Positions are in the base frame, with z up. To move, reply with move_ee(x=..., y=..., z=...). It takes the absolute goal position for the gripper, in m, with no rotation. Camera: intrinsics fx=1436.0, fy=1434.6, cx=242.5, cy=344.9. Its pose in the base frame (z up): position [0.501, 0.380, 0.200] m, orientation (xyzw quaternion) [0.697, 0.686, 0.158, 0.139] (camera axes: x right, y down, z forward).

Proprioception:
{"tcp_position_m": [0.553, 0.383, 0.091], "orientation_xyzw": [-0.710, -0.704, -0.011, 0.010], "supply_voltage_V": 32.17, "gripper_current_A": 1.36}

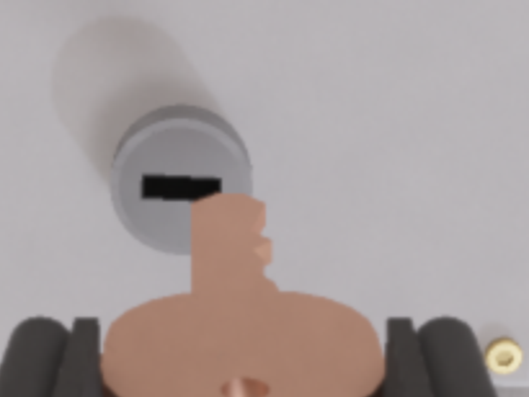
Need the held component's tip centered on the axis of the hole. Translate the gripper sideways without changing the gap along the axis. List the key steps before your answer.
Now at [0.553, 0.383, 0.091]
Move by [0.003, -0.006, 0.000]
x: 0.553 + 0.003 = 0.556
y: 0.383 - 0.006 = 0.377
z: 0.091 + 0.000 = 0.091
=> move_ee(x=0.556, y=0.377, z=0.091)
